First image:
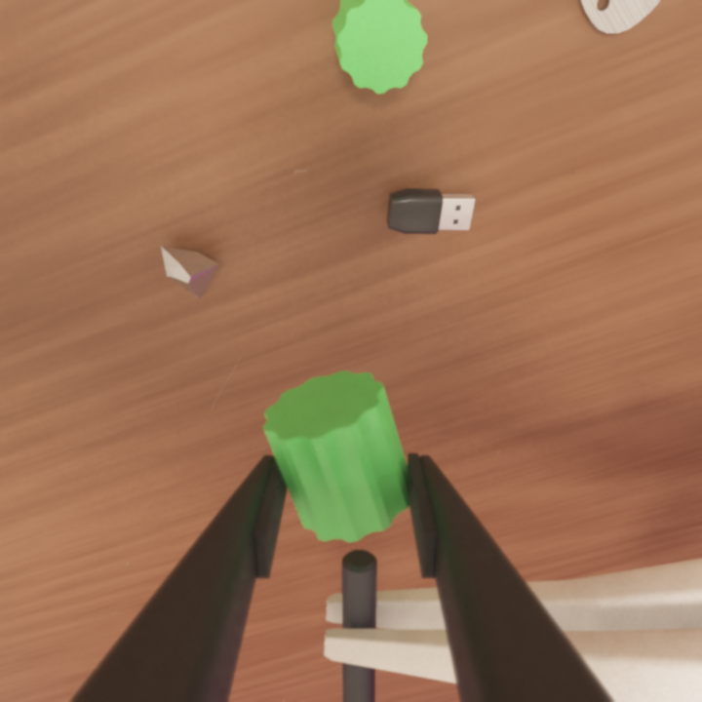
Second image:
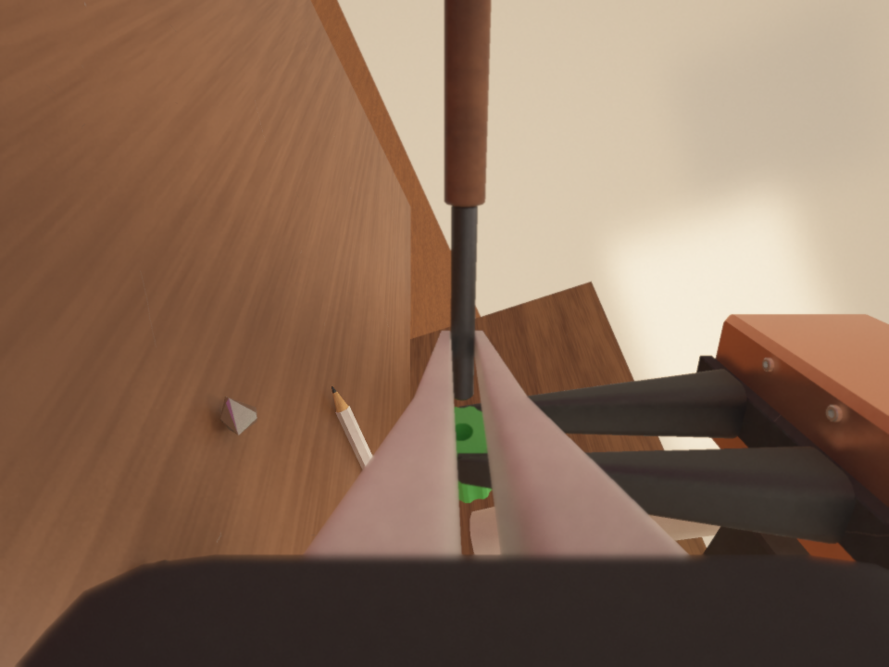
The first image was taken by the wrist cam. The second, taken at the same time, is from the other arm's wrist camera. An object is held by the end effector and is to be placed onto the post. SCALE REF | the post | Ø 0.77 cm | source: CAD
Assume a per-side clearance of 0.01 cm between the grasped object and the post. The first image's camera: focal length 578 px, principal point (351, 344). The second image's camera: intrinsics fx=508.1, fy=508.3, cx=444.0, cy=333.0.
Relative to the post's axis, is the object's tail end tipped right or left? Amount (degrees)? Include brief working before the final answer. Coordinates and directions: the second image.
Leading end at (461, 431)
10 mm back along its center line: (464, 450)
If it were straight, that would be at (461, 456)
The difference has a component of 3.0 px right
At about 2.83 px/mm, that's 3.0 / 2.83 = 1.1 mm
Its tail end leans asin(1.1 / 10) = 6° that way, so its leading end points left
So: Right, 6°

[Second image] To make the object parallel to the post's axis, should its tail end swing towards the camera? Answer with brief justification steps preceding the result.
Leading end at (461, 431)
10 mm back along its center line: (464, 450)
If it were straight, that would be at (461, 456)
The difference has a component of 4.7 px away from the camera
At about 1.69 px/mm, that's 4.7 / 1.69 = 2.8 mm
Its tail end leans asin(2.8 / 10) = 16° that way, so its leading end points towards the camera
So: Yes

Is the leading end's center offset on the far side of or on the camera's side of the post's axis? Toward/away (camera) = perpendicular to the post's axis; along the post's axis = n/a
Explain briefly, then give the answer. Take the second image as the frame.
The second image: leading end at (461, 431), post at (461, 396)
The first image: leading end at (356, 499), post at (359, 557)
Let g be the gap along the axis, d the offset away from the second image's camera, and s the offset to the right in the second image
s ≈ 0.1 mm
In the second image it looks 12.3 mm out along the axis: 0.87 g - 0.49 d = 12.3
In the first image it looks -0.7 mm across the axis (right is positive): -1.0 d + 0.06 s = -0.7
Solving: g = 14.5 mm, d = 0.7 mm
So: Far side

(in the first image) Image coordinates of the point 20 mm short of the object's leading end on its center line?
(328, 419)

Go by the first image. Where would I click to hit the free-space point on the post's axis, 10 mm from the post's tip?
(359, 517)

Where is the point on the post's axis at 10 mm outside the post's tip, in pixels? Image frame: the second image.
(461, 421)

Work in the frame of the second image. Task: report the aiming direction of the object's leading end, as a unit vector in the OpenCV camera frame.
[-0.12, -0.78, -0.62]

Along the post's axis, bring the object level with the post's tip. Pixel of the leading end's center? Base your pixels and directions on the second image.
(462, 394)

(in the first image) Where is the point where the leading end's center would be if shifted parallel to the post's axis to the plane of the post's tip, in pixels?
(356, 558)

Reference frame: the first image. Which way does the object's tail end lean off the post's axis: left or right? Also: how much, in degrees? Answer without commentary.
Left, 16°
